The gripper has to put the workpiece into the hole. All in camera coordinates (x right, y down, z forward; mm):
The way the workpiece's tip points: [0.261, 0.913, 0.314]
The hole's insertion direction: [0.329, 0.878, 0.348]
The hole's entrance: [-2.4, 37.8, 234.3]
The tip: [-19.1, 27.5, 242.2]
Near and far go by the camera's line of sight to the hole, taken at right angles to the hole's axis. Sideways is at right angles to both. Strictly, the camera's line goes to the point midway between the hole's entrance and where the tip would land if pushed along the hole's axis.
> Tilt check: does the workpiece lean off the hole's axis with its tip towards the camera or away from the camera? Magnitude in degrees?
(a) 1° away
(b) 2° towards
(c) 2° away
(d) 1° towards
b
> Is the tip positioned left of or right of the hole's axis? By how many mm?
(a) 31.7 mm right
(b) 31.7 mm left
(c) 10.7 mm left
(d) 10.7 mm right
c
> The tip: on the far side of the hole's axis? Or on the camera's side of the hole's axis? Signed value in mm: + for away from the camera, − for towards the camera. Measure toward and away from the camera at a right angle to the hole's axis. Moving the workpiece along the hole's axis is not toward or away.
14.0
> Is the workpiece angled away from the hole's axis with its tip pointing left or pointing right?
left
